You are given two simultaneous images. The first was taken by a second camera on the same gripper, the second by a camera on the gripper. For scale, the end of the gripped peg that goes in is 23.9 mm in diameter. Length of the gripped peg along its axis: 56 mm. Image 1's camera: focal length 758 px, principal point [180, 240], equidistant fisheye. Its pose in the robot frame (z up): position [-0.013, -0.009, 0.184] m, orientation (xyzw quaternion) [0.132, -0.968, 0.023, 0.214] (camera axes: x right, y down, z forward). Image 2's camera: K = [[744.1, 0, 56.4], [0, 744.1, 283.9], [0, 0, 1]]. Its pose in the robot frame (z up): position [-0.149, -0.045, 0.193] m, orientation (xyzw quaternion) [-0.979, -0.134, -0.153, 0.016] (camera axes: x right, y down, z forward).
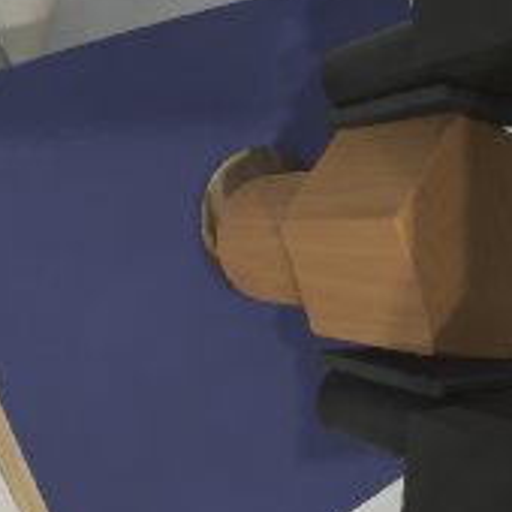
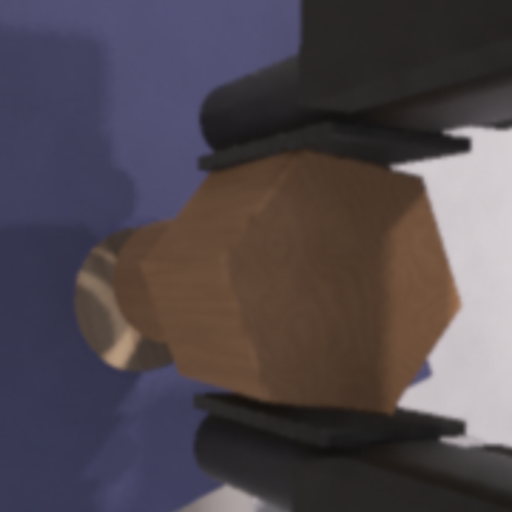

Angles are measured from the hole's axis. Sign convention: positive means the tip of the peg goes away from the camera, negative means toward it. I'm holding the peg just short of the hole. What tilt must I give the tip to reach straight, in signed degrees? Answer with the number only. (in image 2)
-2
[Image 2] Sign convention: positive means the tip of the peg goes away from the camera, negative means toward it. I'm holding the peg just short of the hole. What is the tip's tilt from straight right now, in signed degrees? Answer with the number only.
2
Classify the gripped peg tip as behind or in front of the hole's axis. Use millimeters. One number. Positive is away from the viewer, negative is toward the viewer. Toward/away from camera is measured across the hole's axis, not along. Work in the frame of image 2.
2.8
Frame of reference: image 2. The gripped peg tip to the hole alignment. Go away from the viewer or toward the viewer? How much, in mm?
toward, 2.8 mm
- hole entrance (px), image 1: [269, 220]
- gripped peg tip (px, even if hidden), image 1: [265, 238]
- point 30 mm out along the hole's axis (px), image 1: [364, 218]
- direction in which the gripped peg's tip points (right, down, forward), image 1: [-0.45, -0.01, 0.89]
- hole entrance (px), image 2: [145, 299]
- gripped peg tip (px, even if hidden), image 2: [166, 281]
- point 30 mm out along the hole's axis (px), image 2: [222, 304]
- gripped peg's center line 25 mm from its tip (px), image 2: [228, 282]
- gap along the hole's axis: 3.4 mm
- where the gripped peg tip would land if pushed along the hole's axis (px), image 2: [158, 281]
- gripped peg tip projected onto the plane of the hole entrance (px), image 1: [256, 238]
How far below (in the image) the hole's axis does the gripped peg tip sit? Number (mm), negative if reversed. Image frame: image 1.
3.6
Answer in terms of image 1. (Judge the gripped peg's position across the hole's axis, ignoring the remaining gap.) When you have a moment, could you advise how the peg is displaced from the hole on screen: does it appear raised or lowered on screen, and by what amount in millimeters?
Lowered, 3.6 mm
